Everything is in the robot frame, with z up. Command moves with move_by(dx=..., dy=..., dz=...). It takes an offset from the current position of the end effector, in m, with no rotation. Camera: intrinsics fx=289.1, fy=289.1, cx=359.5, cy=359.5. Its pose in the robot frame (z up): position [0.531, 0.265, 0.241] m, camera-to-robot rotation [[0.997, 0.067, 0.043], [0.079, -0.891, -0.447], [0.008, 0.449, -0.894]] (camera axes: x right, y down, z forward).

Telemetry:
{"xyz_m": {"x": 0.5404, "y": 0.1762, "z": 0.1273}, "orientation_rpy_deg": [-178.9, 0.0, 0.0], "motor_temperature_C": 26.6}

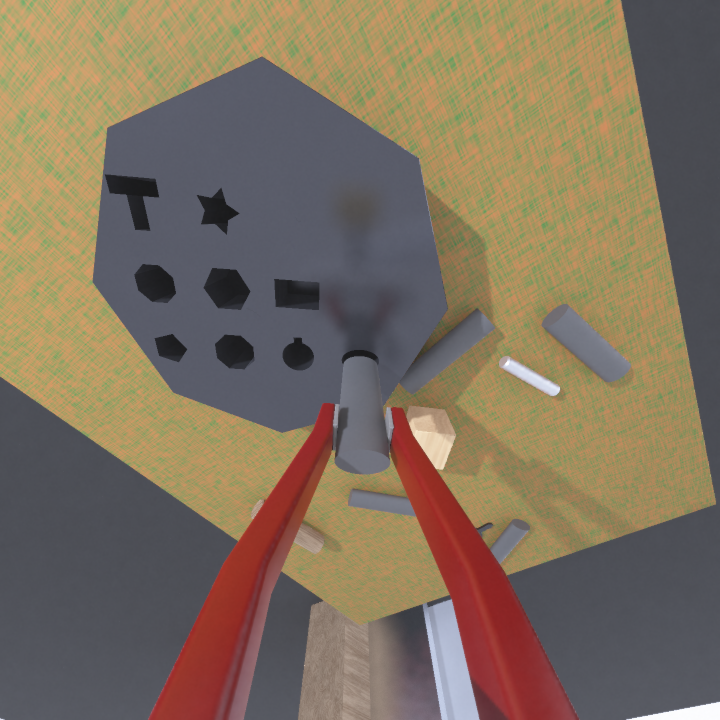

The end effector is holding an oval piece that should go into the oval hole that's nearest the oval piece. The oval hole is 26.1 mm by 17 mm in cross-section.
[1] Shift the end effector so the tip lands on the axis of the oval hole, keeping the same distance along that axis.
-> move_by(dx=0.0000, dy=-0.0003, dz=0.0000)
